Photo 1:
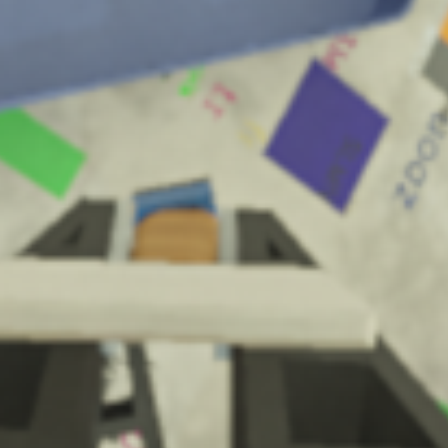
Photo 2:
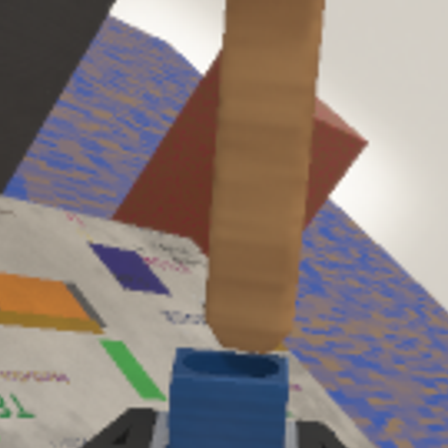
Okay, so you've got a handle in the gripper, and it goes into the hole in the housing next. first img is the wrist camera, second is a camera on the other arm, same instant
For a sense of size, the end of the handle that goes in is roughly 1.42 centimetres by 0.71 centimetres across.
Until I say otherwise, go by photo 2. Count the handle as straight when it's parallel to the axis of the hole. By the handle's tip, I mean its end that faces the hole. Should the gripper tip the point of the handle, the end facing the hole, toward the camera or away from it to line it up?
Away from it

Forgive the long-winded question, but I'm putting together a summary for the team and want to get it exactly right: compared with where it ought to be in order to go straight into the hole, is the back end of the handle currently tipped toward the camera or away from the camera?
Away

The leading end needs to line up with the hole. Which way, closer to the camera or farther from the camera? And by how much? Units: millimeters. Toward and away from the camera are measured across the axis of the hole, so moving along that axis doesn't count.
closer, 0.2 mm

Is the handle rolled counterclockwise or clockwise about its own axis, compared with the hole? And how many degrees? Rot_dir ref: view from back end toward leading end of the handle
clockwise, 13 degrees

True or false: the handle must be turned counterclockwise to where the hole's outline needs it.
True

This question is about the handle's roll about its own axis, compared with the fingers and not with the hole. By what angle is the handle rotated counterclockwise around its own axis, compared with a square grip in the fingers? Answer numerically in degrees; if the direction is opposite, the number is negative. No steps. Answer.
2

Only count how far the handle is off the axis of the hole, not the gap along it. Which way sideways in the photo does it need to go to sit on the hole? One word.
left

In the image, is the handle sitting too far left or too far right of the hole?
Right
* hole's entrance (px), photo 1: [173, 230]
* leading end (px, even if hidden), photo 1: [184, 228]
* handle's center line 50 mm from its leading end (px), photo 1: [179, 241]
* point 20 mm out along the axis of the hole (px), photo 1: [172, 241]
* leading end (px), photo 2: [246, 347]
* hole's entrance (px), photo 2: [231, 364]
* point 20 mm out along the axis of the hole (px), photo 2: [241, 242]
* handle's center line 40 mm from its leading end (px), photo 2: [268, 84]
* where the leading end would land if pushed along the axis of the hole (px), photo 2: [245, 365]
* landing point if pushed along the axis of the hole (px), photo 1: [184, 227]
